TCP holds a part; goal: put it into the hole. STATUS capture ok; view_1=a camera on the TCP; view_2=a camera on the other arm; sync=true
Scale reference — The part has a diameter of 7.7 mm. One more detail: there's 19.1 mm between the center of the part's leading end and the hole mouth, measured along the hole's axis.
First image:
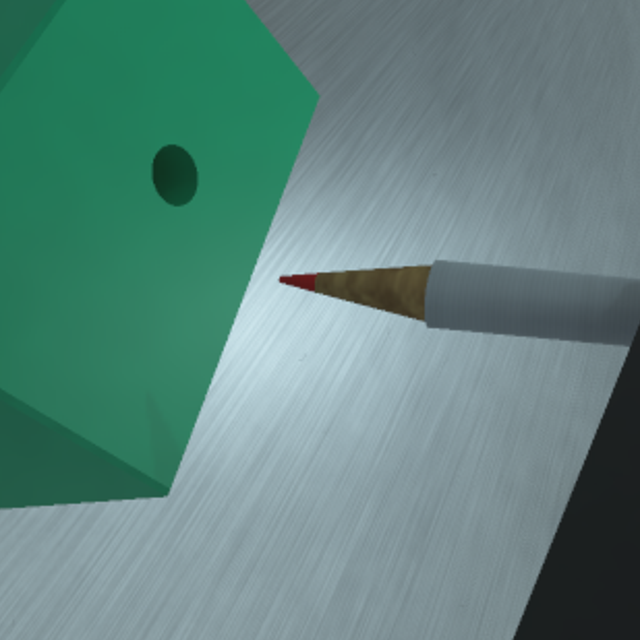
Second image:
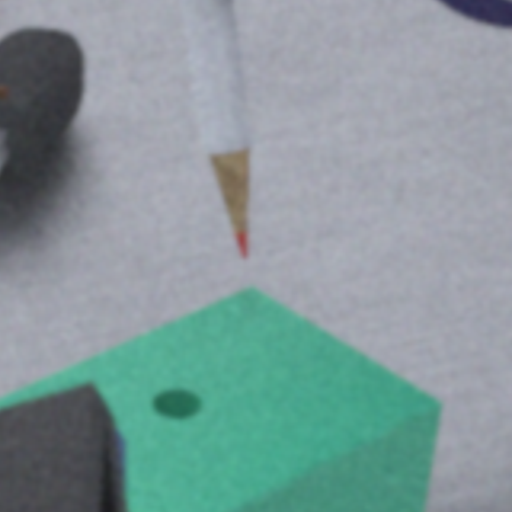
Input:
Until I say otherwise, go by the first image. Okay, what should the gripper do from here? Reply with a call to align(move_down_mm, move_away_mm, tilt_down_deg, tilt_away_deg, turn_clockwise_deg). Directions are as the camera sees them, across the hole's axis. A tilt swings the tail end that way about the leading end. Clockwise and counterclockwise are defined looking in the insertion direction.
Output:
align(-14.6, 8.0, -14, -13, 0)
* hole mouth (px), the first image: (175, 175)
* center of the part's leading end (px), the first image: (280, 279)
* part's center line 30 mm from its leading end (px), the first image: (539, 303)
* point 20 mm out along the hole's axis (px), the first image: (309, 150)
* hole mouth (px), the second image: (177, 403)
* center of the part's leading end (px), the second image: (244, 258)
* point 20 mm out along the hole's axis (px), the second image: (181, 297)
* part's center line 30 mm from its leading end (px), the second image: (216, 68)
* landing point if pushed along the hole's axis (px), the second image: (238, 357)
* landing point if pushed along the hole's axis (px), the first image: (144, 298)
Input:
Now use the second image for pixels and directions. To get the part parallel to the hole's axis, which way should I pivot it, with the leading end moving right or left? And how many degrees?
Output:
left, 11 deg
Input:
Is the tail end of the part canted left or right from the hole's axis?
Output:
left
